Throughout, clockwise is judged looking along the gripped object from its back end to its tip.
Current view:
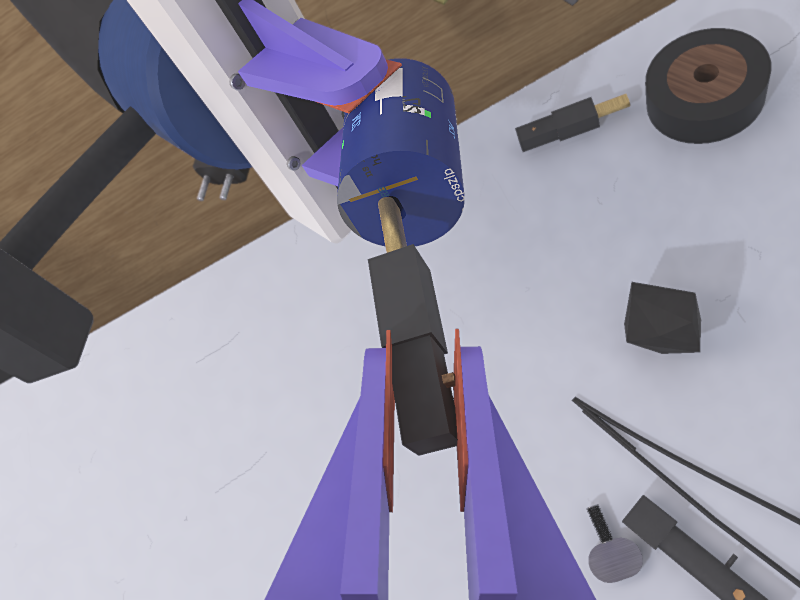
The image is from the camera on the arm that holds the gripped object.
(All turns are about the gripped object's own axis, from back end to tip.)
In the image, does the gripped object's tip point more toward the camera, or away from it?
away
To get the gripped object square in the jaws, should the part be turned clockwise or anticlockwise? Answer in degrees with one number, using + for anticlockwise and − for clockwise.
-17
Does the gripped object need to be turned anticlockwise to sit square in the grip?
no
